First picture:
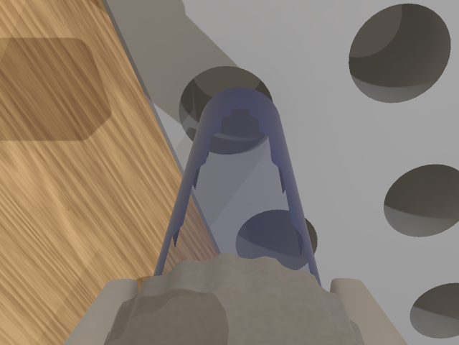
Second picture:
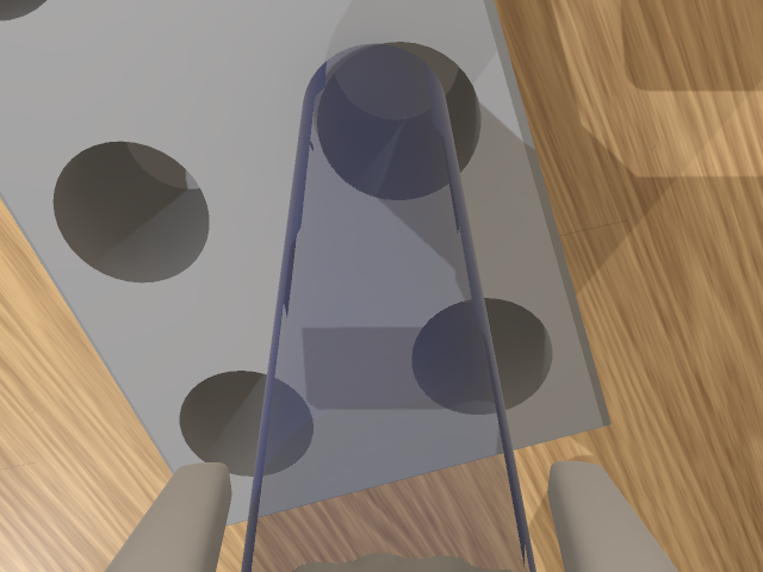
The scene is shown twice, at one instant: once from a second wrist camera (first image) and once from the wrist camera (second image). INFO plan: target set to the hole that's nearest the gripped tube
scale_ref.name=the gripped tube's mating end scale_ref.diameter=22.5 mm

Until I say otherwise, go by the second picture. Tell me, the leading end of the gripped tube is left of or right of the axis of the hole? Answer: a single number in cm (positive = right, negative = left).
-0.38
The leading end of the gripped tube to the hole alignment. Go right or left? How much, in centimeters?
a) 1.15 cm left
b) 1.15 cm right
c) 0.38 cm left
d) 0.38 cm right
d
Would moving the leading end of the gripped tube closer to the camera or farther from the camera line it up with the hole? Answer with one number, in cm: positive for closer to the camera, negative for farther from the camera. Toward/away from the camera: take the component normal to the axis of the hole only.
-0.31
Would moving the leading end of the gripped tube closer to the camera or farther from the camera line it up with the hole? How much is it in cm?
farther, 0.31 cm
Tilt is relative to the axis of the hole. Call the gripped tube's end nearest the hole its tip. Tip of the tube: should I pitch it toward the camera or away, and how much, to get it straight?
Away, 8°
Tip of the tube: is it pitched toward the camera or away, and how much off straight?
Toward, 8°
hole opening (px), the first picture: (226, 112)
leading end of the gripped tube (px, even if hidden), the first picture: (240, 126)
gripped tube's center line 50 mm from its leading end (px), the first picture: (238, 204)
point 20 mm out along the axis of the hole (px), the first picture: (225, 144)
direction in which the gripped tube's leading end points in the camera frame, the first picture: [0.03, -0.37, 0.93]
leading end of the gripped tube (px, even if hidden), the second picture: (374, 111)
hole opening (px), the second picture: (398, 124)
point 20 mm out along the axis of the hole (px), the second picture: (401, 170)
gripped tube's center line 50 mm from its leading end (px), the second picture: (380, 310)
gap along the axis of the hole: 0.26 cm
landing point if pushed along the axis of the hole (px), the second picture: (374, 106)
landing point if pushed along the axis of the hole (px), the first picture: (240, 122)
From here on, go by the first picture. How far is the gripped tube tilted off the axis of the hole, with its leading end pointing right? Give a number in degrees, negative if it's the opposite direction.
1
